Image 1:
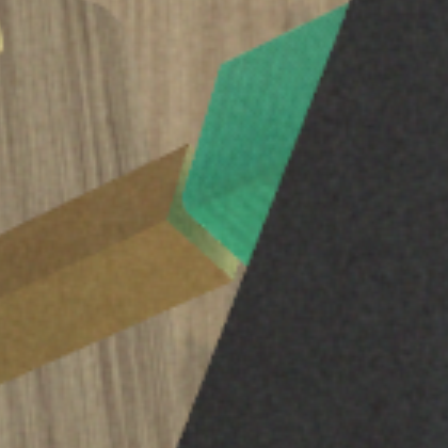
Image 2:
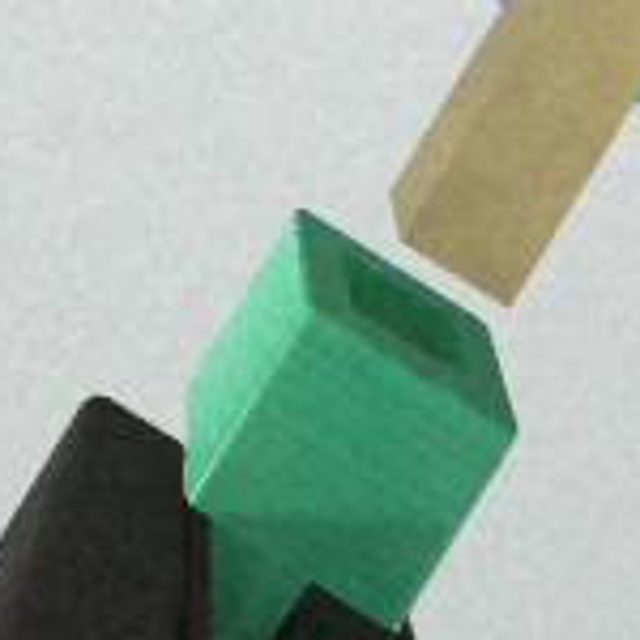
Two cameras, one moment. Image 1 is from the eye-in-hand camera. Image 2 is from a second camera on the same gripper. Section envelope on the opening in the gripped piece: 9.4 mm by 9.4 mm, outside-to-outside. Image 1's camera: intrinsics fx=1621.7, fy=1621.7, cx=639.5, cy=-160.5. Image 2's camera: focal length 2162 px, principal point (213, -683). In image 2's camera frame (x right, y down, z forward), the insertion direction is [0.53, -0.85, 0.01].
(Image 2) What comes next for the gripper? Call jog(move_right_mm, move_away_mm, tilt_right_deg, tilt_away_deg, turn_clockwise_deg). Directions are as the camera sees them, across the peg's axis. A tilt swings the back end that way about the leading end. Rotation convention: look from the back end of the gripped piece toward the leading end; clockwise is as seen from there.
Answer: jog(0.2, 0.1, 0, 0, 0)
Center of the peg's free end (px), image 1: (211, 211)
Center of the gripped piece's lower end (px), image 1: (263, 189)
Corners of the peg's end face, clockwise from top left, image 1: (188, 143), (252, 202), (234, 280), (166, 220)
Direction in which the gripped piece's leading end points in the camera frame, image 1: [-0.86, 0.42, 0.28]
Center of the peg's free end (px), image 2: (447, 248)
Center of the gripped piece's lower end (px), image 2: (403, 313)
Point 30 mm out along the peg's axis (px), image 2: (221, 618)
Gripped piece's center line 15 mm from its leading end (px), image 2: (289, 497)
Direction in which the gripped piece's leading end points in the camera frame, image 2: [0.53, -0.85, 0.02]
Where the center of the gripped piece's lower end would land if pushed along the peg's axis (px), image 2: (444, 246)
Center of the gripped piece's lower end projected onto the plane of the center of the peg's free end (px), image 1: (213, 212)
